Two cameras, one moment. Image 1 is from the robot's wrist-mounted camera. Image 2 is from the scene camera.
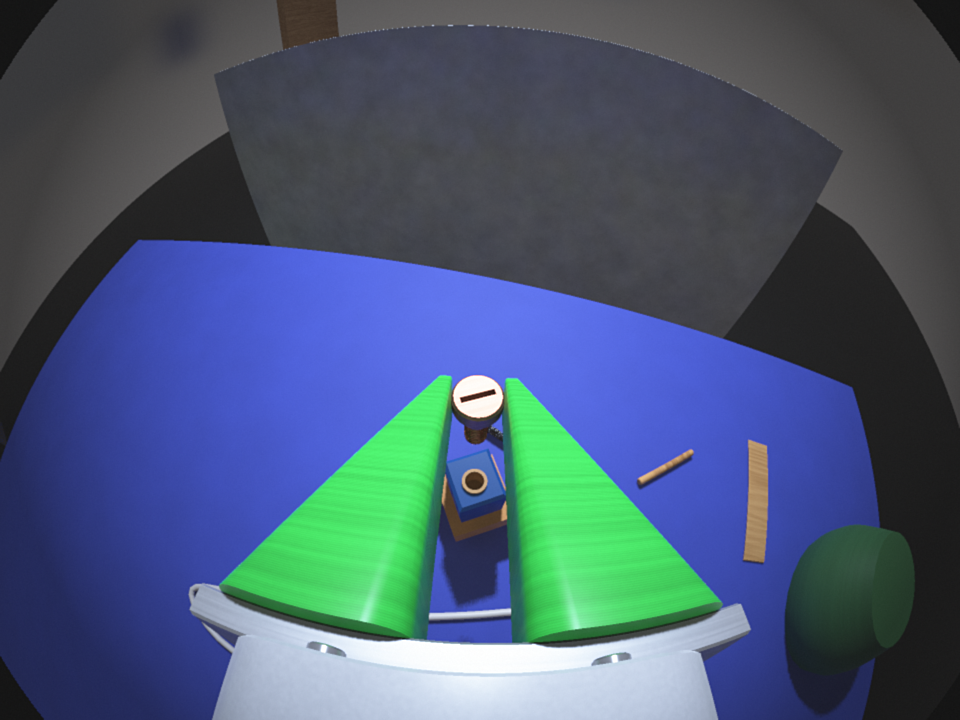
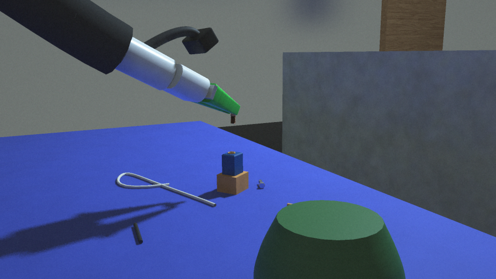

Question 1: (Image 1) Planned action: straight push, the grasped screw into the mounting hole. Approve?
No. Swing the grasped screw's rear end 3° nearer to the camera, pivoting on its lower end. Shift the grasped screw 0.5 mm to the right and 4.0 mm nearer to the camera. Then push it straight in.

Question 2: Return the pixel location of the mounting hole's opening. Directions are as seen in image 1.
x=474, y=480

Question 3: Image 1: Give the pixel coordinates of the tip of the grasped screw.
x=475, y=434

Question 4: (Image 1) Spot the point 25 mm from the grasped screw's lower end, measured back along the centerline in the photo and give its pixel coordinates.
x=478, y=396

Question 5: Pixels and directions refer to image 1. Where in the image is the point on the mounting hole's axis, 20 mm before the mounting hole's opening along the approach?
x=475, y=467

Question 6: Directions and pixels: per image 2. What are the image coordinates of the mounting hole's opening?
x=231, y=152

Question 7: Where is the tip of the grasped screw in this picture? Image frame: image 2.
x=233, y=123

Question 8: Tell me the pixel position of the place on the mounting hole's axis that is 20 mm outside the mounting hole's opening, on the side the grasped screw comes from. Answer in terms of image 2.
x=231, y=139

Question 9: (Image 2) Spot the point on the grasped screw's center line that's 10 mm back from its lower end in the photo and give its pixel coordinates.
x=233, y=116

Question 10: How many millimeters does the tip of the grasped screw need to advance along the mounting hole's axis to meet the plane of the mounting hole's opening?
44.9 mm

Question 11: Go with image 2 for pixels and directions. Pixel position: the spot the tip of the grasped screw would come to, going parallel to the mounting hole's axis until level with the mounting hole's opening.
x=233, y=151

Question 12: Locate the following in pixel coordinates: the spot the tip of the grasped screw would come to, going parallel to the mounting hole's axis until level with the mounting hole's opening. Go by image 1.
x=473, y=472

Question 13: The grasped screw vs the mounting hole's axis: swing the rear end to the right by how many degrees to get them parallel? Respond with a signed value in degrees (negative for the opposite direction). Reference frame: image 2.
-2
